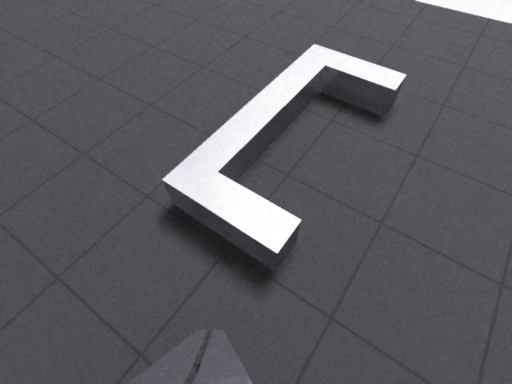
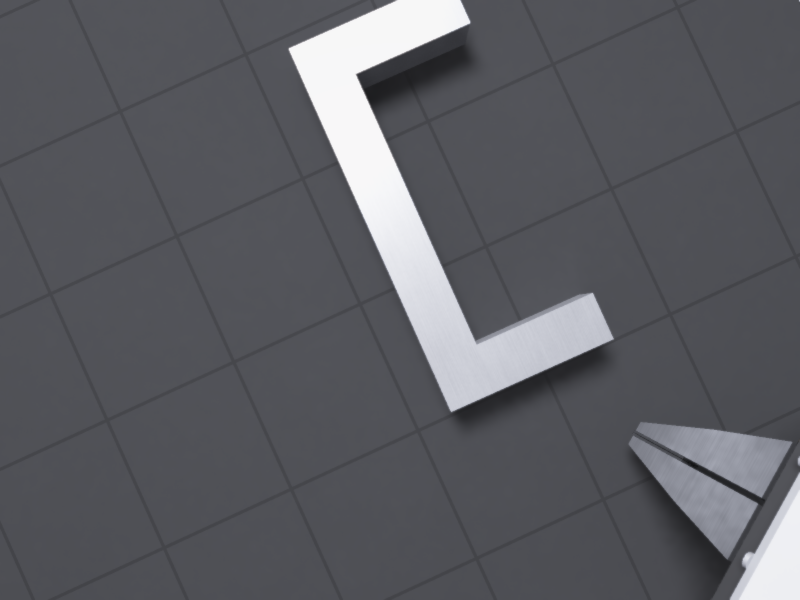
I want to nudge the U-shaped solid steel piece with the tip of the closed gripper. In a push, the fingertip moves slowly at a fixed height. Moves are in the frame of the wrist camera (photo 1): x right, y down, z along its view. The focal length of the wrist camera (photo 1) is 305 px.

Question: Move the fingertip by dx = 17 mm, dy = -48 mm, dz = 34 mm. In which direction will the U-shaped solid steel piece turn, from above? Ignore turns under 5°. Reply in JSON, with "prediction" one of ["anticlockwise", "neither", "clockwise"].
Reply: {"prediction": "neither"}

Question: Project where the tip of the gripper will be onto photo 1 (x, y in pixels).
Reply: (256, 207)

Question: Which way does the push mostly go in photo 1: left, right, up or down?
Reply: up
